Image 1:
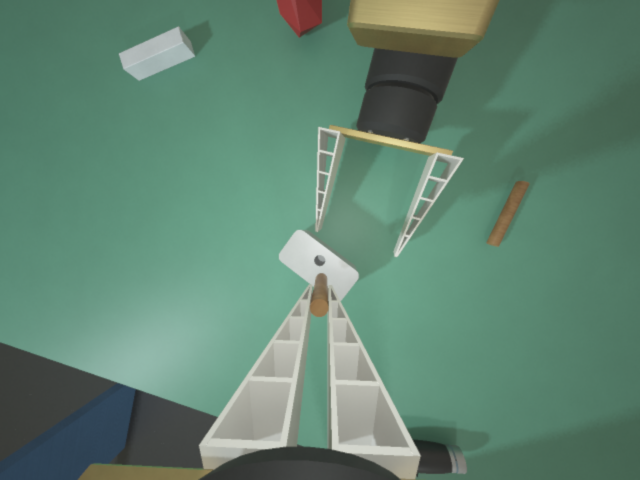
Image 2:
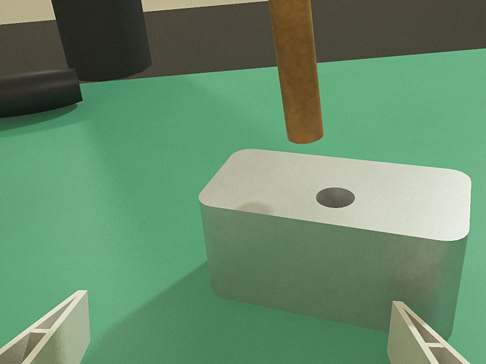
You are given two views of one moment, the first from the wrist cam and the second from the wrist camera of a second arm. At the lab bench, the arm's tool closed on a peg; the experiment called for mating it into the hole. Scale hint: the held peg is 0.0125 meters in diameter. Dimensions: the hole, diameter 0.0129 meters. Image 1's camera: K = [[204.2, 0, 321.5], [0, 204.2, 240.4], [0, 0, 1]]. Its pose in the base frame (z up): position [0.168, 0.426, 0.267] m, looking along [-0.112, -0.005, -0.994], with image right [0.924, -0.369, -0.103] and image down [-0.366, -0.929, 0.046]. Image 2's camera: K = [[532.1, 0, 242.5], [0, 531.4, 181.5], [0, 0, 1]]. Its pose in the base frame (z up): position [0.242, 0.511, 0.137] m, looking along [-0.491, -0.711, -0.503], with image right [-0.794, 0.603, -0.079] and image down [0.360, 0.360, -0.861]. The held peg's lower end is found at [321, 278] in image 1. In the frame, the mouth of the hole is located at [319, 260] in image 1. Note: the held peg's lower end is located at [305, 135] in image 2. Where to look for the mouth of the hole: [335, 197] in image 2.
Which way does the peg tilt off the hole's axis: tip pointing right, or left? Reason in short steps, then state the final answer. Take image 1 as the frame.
Tip at [321, 278]
50 mm back along its center line: [320, 294]
If it were straight, that would be at [314, 293]
The difference has a component of 5.3 px right
At about 1.24 px/mm, that's 5.3 / 1.24 = 4.3 mm
Its tail end leans asin(4.3 / 50) = 5° that way, so its tip points left
So: Left
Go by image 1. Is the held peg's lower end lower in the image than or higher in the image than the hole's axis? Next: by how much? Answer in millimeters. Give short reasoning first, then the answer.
Tip at [321, 278], hole at [319, 260]
Gap along the axis ≈ 16.3 mm
Pushed straight in, it lands at [323, 275]
Its miss has a component of 14.8 px down in the image
Scale that way ≈ 0.89 px/mm
Offset = 14.8 / 0.89 = 16.6 mm
So: Lower, 16.6 mm
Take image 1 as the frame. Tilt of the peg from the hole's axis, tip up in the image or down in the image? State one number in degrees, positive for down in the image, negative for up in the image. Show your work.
Tip at [321, 278]
50 mm back along its center line: [320, 294]
If it were straight, that would be at [314, 293]
The difference has a component of 1.3 px down in the image
At about 1.24 px/mm, that's 1.3 / 1.24 = 1.0 mm
Its tail end leans asin(1.0 / 50) = 1° that way, so its tip points up in the image
So: -1
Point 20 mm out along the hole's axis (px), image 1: [317, 263]
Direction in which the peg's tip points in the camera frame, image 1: [0.02, -0.07, 1.00]
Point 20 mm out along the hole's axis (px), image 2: [335, 143]
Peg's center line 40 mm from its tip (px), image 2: [291, 18]
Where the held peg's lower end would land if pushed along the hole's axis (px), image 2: [306, 176]
